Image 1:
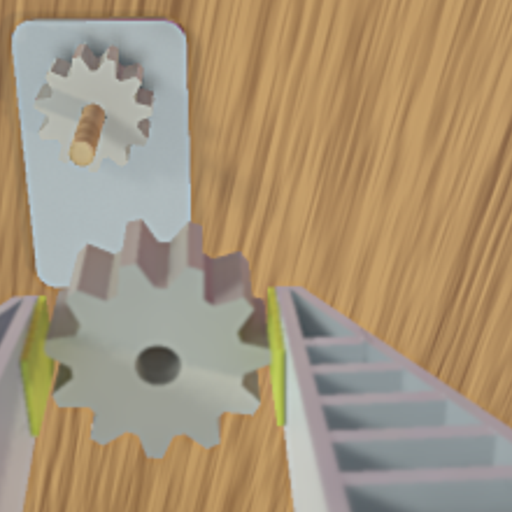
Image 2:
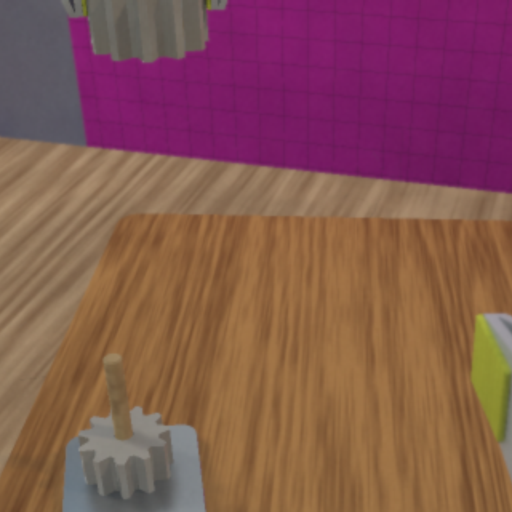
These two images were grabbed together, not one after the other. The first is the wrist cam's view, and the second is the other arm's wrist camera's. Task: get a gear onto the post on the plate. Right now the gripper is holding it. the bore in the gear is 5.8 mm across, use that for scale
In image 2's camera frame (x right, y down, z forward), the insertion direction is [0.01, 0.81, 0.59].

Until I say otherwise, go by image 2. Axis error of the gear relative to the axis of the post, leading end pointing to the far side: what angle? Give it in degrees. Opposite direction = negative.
0
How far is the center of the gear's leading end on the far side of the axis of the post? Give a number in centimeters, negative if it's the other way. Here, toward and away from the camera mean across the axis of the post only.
0.52
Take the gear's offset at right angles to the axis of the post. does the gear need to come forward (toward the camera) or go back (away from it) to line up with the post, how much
forward, 5.2 mm
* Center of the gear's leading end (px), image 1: x=161, y=314
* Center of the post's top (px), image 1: x=81, y=154
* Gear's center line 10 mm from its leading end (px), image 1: x=159, y=350
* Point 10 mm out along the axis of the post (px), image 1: x=76, y=170
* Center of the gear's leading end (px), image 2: x=150, y=44
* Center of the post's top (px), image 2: x=112, y=357
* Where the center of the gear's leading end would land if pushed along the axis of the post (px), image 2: x=179, y=339
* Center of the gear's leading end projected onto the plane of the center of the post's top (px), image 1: x=172, y=126
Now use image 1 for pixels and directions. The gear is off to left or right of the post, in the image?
Right
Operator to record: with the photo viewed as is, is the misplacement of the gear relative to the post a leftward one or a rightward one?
Rightward
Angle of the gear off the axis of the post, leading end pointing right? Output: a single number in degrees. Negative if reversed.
0
